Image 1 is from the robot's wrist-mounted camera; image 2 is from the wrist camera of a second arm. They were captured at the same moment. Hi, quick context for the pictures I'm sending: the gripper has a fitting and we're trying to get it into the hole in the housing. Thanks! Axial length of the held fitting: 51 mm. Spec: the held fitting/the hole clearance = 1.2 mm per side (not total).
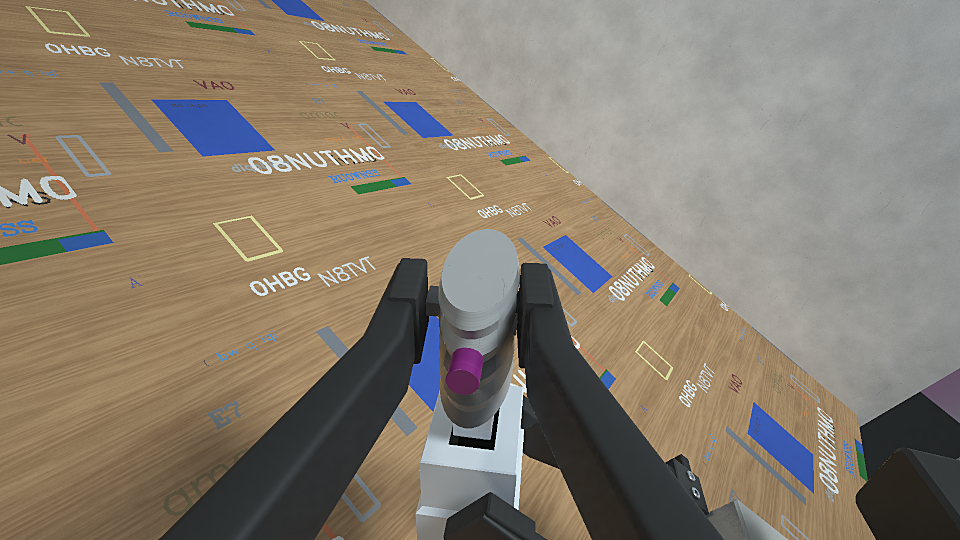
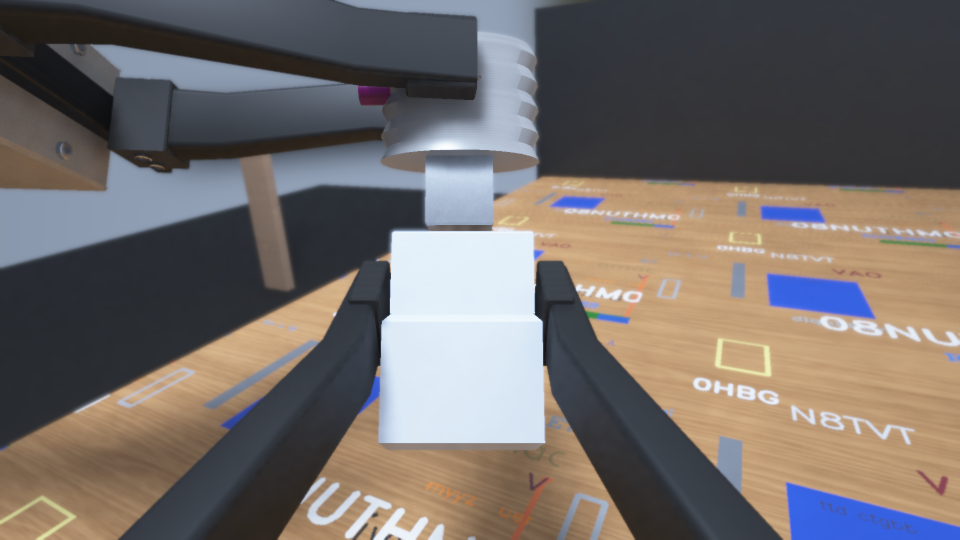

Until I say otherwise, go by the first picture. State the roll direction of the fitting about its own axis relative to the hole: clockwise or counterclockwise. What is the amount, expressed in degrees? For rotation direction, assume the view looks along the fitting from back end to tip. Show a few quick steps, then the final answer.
Across its tip, its midline runs from x=458, y=413 to x=493, y=417
Matched to the hole, that would run from x=458, y=413 to x=493, y=417
So it's rolled about 0°
Final answer: 0°
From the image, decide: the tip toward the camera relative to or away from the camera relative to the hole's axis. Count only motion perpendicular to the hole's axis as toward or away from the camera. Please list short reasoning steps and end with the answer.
The first picture: tip at x=475, y=415, hole at x=476, y=420
The second picture: tip at x=459, y=229, hole at x=464, y=242
Let g be the gap along the axis, d the offset away from the first picture's camera, and s the offset to the right in the first picture
s ≈ -0.1 mm
In the first picture it looks 1.5 mm out along the axis: 0.68 g + 0.74 d = 1.5
In the second picture it looks 3.3 mm out along the axis: 0.98 g - 0.02 d + 0.19 s = 3.3
Solving: g = 3.4 mm, d = -1.1 mm
Final answer: toward
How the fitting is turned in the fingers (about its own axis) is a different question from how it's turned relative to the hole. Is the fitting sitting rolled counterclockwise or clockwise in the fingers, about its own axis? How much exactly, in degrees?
clockwise, 6°
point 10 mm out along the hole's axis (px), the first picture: x=476, y=395
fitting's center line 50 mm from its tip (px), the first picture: x=480, y=268
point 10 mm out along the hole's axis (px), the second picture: x=464, y=205
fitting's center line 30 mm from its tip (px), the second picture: x=460, y=121
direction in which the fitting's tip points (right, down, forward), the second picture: [0.00, 0.99, -0.15]
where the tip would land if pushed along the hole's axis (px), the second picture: x=459, y=242
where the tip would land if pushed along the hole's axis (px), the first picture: x=475, y=423
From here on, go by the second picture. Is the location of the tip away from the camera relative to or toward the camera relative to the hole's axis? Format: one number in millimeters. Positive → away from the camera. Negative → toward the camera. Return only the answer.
0.0
